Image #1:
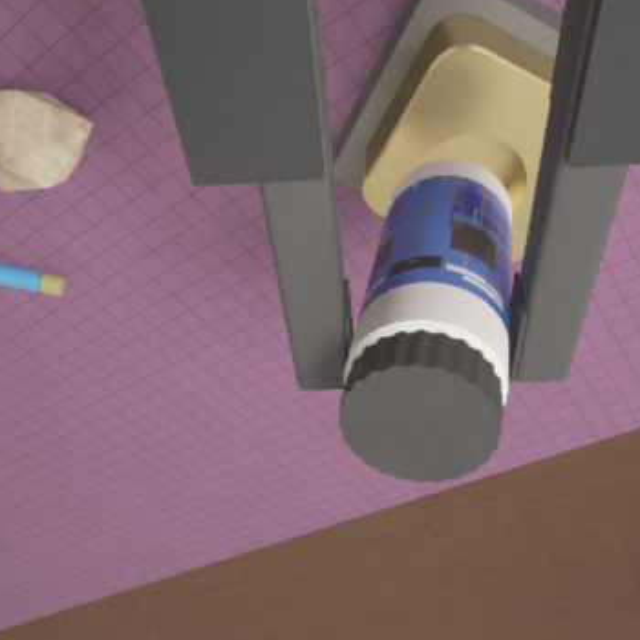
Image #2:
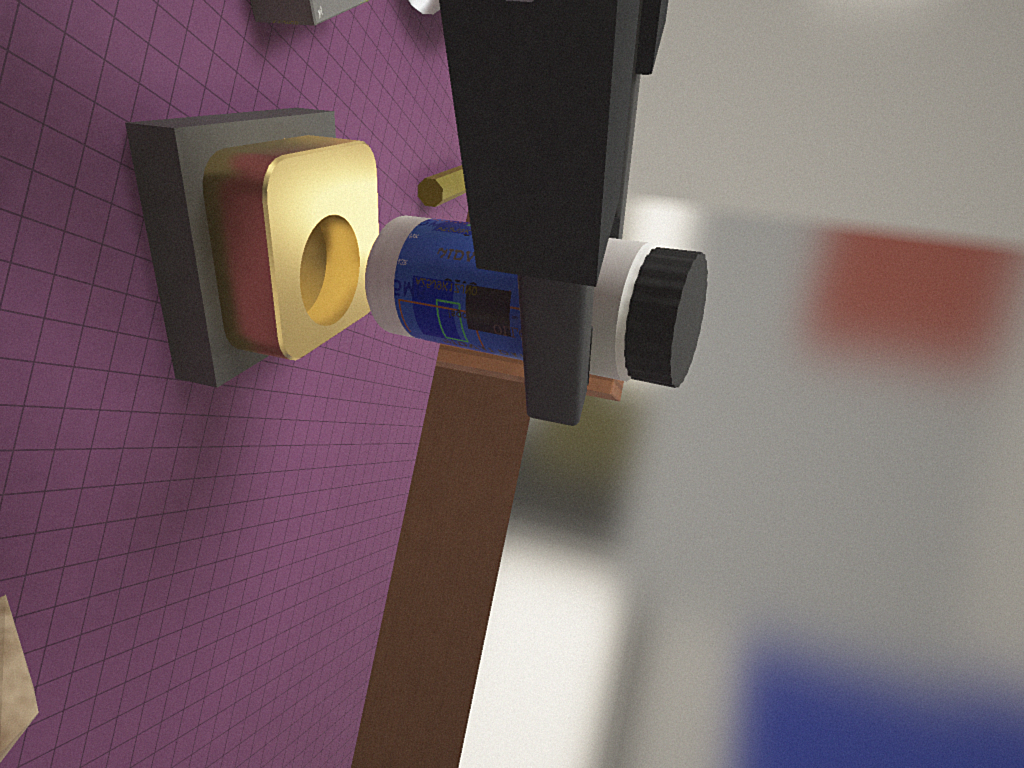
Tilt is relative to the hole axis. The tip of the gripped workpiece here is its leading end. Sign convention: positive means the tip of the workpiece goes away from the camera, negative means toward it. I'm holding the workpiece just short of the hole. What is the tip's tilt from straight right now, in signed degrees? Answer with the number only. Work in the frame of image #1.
9
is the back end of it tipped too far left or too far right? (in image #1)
left
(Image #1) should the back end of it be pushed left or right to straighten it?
right
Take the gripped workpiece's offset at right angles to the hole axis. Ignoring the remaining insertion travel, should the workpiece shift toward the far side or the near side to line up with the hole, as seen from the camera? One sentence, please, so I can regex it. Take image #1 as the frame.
It should shift toward the far side.
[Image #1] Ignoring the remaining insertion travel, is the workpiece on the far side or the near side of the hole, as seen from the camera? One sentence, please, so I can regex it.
It is on the near side.
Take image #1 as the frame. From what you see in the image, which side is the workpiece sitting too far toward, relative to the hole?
The left
